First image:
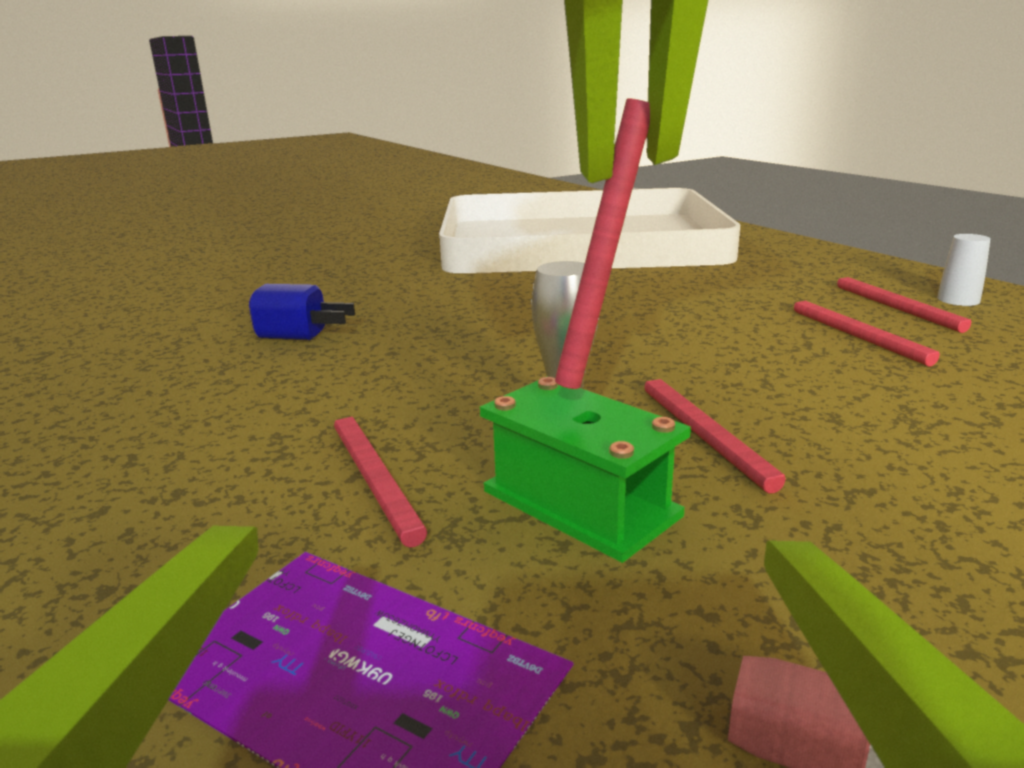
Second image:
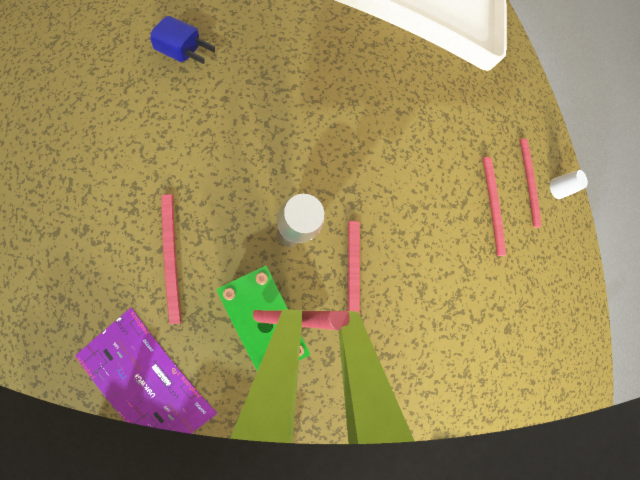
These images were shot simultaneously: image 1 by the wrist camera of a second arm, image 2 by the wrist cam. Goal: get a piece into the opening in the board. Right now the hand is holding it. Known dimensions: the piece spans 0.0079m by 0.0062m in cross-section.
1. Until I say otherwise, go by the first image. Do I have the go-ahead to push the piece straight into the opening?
No. Tilt the piece's rear end 14° to the left and 8° nearer to the camera, pivoting on its tip. Turn it 28° anticlockwise, as seen from its rear end. Shift the piece 6 mm to the right and 4 mm nearer to the camera. Then push it straight in.
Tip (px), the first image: (567, 384)
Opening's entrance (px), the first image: (586, 417)
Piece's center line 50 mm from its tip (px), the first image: (610, 216)
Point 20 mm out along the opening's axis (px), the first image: (586, 354)
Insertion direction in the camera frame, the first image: [0.03, 0.91, 0.41]
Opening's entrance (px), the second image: (265, 325)
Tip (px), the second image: (259, 314)
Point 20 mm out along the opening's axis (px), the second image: (267, 328)
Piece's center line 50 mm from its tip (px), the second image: (299, 316)
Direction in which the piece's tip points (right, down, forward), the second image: [-0.46, 0.17, 0.87]
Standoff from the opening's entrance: 9 mm
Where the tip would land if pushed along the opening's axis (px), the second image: (259, 313)
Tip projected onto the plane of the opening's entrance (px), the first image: (567, 410)
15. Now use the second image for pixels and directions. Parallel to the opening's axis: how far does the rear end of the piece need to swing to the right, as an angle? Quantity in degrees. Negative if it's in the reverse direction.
-16
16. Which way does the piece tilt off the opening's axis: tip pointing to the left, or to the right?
Left
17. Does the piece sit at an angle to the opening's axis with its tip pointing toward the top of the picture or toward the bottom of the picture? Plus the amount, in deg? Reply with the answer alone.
Down, 2°
